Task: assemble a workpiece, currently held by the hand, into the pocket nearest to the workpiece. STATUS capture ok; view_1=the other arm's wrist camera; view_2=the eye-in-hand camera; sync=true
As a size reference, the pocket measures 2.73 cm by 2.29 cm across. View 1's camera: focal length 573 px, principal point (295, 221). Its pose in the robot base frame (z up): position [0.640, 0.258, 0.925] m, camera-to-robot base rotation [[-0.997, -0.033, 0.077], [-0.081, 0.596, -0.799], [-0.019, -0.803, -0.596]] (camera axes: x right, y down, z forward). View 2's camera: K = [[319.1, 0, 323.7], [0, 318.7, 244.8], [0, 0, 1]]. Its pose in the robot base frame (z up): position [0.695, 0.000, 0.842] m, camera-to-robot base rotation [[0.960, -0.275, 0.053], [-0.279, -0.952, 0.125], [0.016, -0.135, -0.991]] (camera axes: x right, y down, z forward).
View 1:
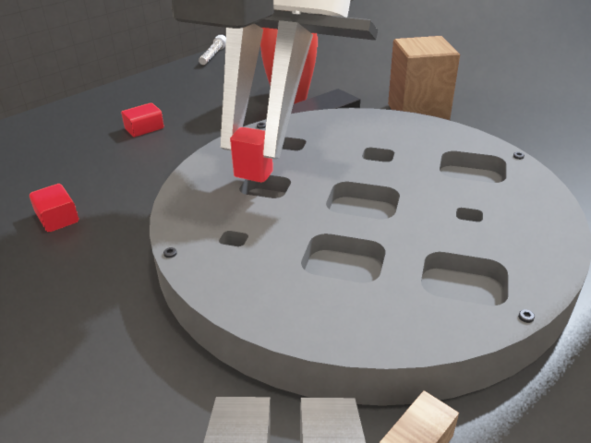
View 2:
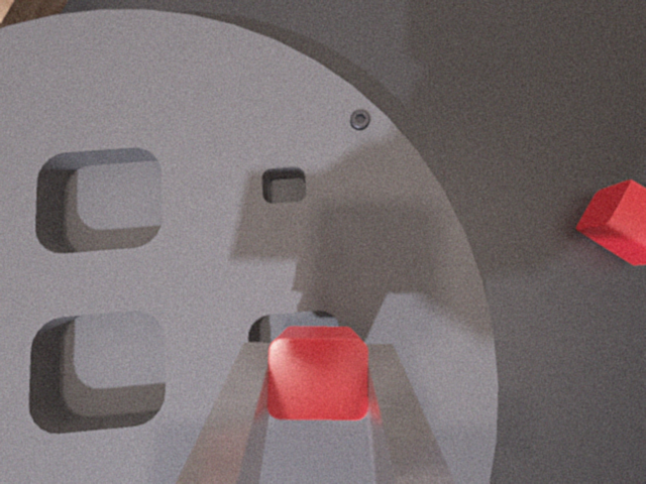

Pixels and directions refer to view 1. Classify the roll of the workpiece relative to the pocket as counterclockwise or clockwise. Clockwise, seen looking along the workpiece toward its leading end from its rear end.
clockwise

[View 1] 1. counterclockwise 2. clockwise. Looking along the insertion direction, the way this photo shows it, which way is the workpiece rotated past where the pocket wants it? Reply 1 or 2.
2

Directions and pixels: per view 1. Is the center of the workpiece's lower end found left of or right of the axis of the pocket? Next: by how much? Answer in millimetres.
6.3 mm left

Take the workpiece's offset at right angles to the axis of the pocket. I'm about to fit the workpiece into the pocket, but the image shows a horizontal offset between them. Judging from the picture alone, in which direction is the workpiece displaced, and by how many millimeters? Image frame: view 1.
Left, 6.3 mm.

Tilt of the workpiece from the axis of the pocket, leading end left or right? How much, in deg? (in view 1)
0°

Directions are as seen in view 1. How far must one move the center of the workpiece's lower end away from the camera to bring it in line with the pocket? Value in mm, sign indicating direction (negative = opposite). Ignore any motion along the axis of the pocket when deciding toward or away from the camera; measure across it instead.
-2.2
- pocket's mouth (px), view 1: (265, 185)
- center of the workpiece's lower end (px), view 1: (253, 172)
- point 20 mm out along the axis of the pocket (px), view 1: (263, 155)
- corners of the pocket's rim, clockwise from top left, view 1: (249, 172), (293, 178), (282, 199), (236, 192)
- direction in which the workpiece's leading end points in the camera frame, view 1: [0.02, 0.79, 0.61]
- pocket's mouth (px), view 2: (295, 352)
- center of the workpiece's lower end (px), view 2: (318, 355)
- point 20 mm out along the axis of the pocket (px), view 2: (289, 369)
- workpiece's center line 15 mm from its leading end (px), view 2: (318, 367)
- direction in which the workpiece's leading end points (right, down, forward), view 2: [-0.01, 0.15, 0.99]
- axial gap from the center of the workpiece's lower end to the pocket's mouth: 7.6 mm
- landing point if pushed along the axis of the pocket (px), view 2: (318, 349)
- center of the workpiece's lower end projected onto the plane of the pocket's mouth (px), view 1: (254, 184)
